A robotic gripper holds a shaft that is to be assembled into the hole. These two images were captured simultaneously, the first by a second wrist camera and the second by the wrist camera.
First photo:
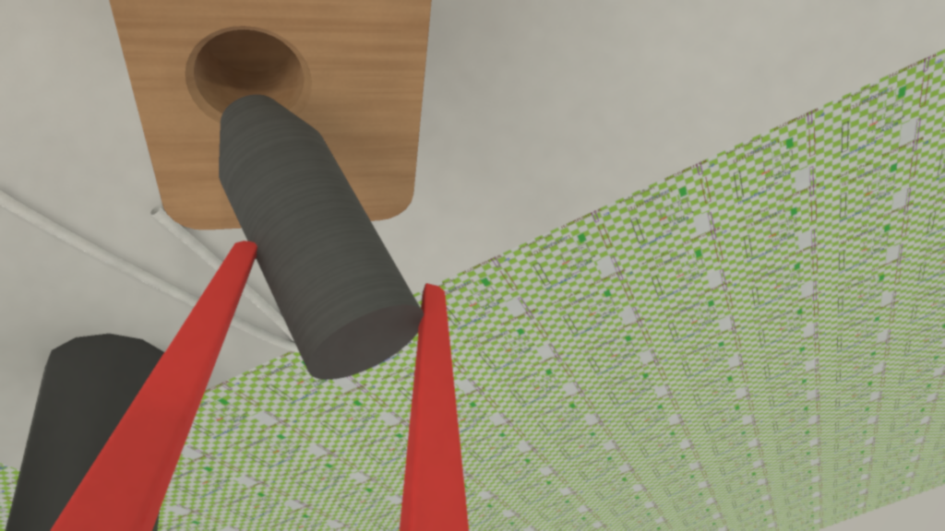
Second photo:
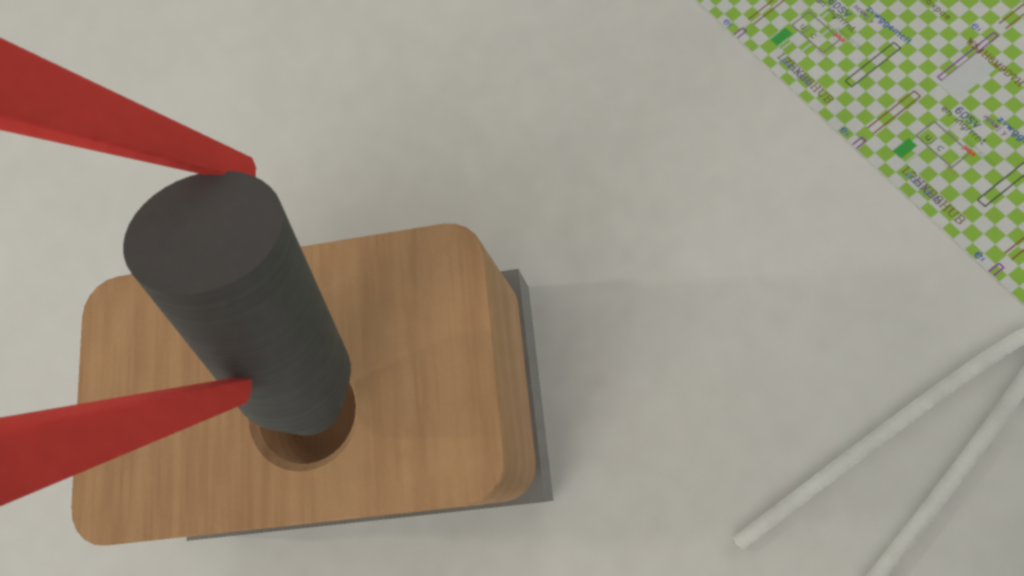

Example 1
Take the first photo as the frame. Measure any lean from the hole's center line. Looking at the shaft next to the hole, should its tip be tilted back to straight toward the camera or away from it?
Its tip should be tilted back away from the camera.
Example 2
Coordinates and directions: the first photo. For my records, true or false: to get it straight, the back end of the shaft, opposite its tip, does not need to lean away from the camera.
True
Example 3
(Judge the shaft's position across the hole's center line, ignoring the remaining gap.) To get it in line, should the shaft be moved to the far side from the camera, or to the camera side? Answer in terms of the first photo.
To the camera side, 5.9 mm.
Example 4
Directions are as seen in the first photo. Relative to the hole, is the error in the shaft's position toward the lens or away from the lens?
Away from the lens
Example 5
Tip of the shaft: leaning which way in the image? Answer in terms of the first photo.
Left
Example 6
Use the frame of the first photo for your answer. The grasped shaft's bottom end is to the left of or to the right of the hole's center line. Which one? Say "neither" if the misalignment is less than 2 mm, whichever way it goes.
neither
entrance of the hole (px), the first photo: (250, 82)
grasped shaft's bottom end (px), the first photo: (250, 118)
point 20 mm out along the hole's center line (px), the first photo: (250, 125)
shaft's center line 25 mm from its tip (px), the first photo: (285, 184)
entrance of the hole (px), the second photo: (303, 410)
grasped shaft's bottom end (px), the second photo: (311, 406)
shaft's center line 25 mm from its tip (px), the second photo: (283, 360)
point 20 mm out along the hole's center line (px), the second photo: (268, 402)
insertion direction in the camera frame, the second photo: [0.17, 0.25, 0.95]
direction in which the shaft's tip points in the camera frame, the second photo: [0.03, 0.56, 0.83]
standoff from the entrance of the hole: 8.3 mm
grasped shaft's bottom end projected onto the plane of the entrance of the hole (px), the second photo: (324, 409)
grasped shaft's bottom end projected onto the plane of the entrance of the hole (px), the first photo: (250, 100)
